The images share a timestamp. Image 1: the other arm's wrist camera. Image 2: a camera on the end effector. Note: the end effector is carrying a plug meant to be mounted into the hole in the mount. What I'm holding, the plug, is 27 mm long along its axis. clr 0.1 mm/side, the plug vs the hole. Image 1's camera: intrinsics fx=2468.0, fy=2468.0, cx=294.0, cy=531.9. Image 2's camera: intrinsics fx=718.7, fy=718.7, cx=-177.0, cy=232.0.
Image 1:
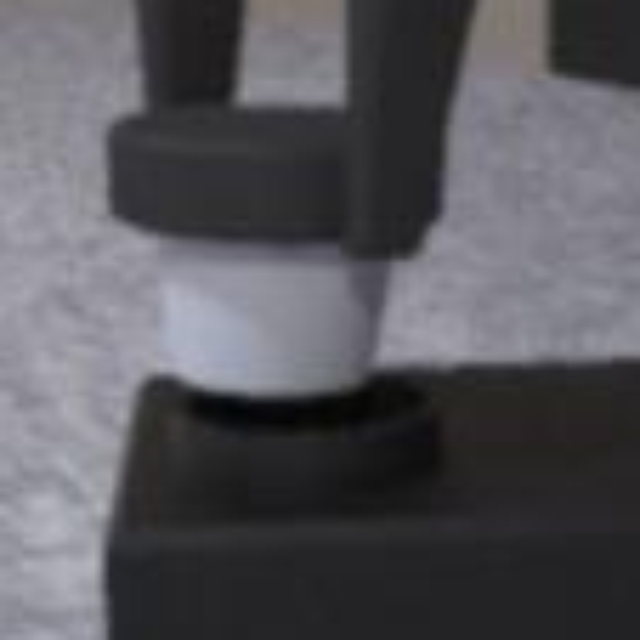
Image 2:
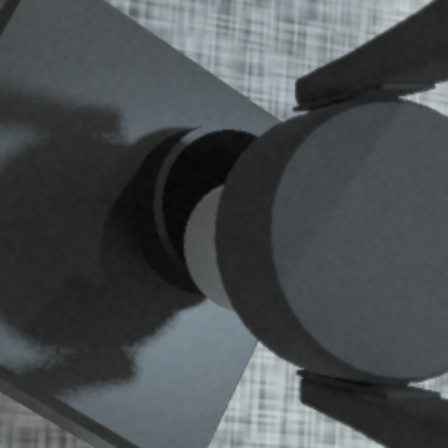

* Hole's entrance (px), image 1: (306, 401)
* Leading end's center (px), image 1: (273, 371)
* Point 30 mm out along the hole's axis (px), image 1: (296, 117)
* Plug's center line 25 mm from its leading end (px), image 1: (276, 138)
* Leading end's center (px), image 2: (246, 247)
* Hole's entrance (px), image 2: (233, 208)
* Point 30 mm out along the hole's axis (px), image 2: (415, 186)
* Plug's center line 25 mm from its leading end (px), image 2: (386, 239)
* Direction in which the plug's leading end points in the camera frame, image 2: [-0.12, 0.06, 0.99]
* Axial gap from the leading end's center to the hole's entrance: 2.1 mm
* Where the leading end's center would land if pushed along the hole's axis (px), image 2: (236, 247)
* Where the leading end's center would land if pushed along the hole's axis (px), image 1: (274, 390)
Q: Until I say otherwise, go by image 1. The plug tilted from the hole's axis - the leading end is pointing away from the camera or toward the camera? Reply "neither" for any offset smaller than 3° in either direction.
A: neither
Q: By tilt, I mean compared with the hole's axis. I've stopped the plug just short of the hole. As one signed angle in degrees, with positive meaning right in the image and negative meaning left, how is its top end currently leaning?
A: 3°
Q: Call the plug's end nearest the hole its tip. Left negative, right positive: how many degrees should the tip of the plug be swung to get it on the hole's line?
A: 3°
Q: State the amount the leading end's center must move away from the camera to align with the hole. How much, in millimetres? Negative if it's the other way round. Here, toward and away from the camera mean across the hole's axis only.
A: -5.5
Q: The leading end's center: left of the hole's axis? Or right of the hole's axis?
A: Left
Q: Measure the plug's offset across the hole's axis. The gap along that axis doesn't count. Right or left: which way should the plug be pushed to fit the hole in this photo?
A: It should be pushed to the right.
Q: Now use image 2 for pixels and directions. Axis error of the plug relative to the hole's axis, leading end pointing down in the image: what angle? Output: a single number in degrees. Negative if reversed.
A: +1
